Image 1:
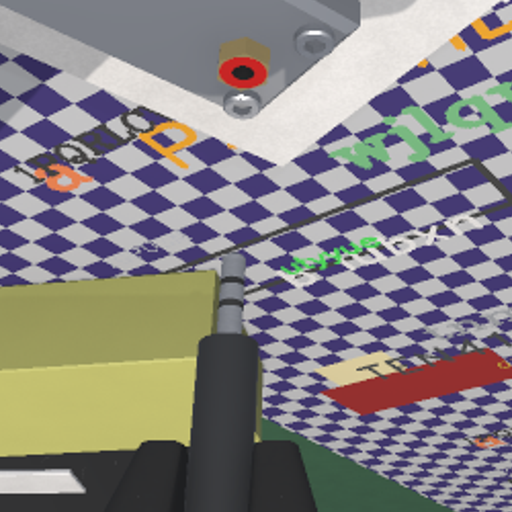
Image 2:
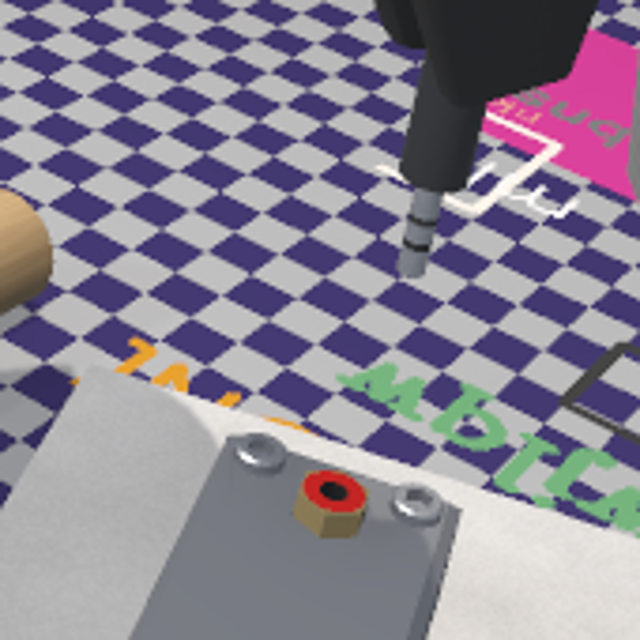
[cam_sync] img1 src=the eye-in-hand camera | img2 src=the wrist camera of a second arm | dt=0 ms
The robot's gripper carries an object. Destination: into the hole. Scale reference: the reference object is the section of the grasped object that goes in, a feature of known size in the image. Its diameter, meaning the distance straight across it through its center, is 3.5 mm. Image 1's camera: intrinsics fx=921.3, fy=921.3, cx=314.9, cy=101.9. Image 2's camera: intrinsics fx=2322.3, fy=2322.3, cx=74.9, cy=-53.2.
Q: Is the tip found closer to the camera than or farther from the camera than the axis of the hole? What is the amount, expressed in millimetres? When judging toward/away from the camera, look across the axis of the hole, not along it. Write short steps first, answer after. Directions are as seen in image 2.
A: Image 2: tip at (409, 273), hole at (334, 491)
Image 1: tip at (234, 256), hole at (243, 72)
Let g be the gap along the axis, d the offset away from image 2's camera, and s the offset to the right in image 2
s ≈ 2.9 mm
In image 2 it looks 27.4 mm out along the axis: 0.8 g + 0.6 d = 27.4
In image 1 it looks 0.4 mm across the axis (right is positive): 0.89 d - 0.46 s = 0.4
Solving: g = 32.8 mm, d = 1.9 mm
Final answer: farther, 1.9 mm
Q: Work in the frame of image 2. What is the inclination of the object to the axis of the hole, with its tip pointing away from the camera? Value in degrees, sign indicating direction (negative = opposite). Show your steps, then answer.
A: If it were straight, the object would be seen about 59° from end-on
It's seen about 59° from end-on
Its back end leans 59 - 59 = 0°
Final answer: 0
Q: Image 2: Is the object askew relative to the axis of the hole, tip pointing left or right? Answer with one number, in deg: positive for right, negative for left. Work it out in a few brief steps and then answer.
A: Tip at (409, 273)
20 mm back along its center line: (443, 131)
If it were straight, that would be at (443, 131)
The difference has a component of 0.0 px right
At about 8.65 px/mm, that's 0.0 / 8.65 = 0.0 mm
Its back end leans asin(0.0 / 20) = 0° that way
Final answer: 0
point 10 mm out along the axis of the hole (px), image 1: (240, 120)
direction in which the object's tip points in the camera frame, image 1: [0.00, -0.78, 0.63]
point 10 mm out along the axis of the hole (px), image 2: (349, 427)
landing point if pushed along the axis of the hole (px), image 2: (358, 488)
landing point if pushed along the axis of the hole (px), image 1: (244, 86)
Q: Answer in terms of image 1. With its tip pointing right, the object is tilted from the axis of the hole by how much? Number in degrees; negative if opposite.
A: 0
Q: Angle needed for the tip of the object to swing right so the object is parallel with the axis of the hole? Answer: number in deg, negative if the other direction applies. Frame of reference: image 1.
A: 0
